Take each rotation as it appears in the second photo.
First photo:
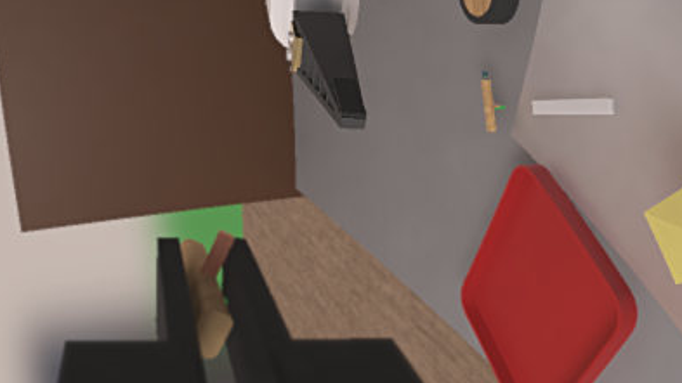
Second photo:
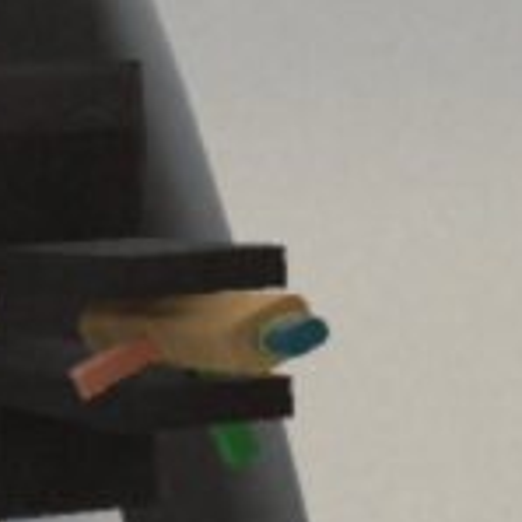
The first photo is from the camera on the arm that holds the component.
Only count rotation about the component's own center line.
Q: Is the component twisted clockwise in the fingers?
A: No
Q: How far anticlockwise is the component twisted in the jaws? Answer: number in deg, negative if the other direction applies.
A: 22
